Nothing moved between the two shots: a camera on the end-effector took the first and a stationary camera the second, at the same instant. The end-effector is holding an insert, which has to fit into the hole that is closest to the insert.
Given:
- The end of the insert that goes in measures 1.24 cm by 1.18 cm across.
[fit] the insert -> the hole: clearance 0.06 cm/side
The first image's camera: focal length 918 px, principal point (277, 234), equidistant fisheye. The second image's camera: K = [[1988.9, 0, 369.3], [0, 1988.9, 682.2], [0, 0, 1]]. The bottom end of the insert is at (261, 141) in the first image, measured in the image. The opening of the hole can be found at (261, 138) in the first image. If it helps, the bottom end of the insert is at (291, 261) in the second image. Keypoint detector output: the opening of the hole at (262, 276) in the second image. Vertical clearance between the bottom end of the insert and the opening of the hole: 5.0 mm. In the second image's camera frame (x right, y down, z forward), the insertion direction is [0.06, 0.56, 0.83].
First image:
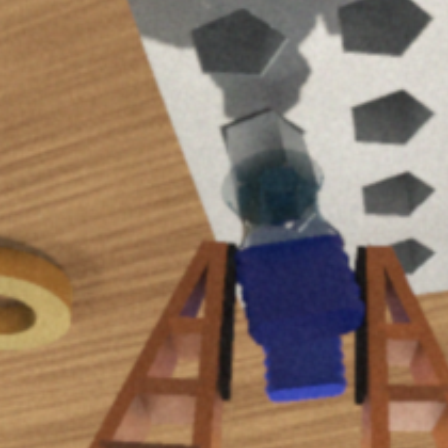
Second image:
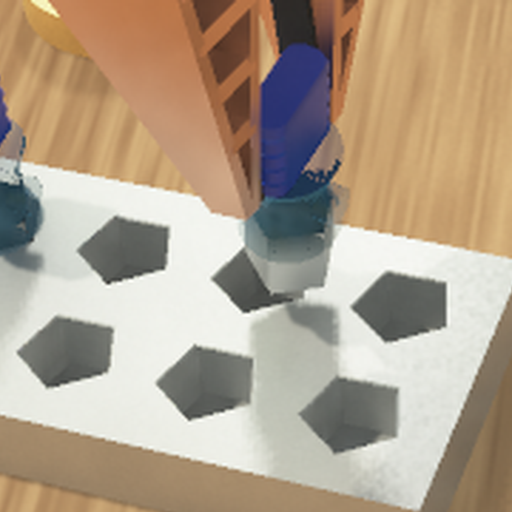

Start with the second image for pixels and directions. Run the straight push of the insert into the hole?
No. Swing the insert's back end 3 degrees left and 10 degrees to the far side, pivoting on its tip. Turn it 8 degrees counterclockwise, as seen from its back end. Shift the insert 4 mm left and 3 mm to the far side. Then push it straight in.

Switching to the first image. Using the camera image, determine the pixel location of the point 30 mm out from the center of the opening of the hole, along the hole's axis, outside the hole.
(272, 301)

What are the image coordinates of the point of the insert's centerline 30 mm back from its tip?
(299, 293)

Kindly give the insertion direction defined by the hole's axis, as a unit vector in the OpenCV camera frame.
[-0.06, -0.83, 0.56]

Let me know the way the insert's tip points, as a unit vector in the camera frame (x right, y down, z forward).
[-0.18, -0.73, 0.66]

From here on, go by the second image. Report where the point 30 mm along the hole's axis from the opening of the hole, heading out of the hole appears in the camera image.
(238, 108)

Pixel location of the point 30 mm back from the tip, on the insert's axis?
(286, 117)

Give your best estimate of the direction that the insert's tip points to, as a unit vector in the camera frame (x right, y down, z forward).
[-0.01, 0.41, 0.91]

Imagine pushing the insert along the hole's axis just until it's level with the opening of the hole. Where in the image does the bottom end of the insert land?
(295, 287)

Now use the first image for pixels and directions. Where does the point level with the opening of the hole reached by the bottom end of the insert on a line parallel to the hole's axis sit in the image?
(260, 117)
